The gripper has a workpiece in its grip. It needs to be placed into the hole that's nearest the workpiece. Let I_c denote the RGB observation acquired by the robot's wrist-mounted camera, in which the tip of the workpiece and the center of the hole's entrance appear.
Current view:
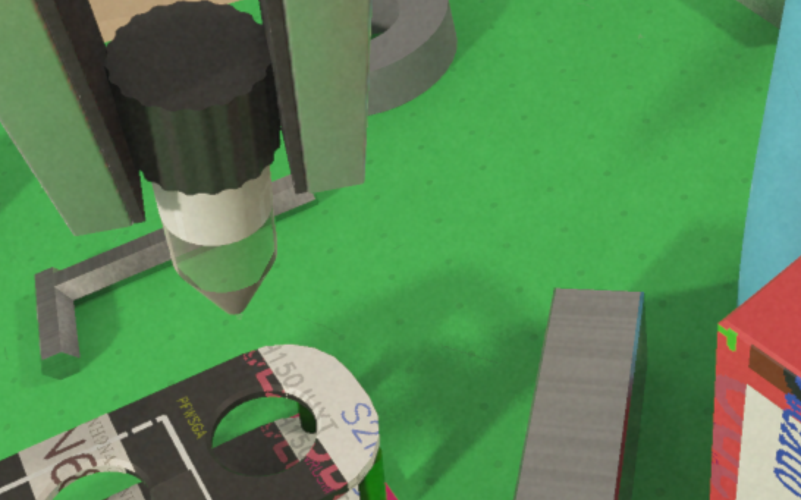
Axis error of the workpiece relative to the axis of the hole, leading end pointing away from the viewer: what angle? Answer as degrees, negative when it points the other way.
11
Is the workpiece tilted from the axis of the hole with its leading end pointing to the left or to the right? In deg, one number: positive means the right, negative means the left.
-2
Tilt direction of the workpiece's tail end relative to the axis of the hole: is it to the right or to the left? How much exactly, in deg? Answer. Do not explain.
2 deg right
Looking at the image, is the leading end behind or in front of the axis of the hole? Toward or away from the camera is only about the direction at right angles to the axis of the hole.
behind
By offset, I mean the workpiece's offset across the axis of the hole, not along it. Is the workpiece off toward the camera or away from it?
away
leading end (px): (234, 304)
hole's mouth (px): (263, 428)
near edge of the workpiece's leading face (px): (236, 314)
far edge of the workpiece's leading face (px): (232, 295)
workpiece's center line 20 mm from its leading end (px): (219, 222)
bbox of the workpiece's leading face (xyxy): [222, 295, 246, 314]
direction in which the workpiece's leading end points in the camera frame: [-0.03, 0.56, 0.83]
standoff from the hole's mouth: 25.9 mm
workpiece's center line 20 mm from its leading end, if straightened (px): (210, 204)
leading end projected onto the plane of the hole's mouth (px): (259, 408)
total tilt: 11 deg
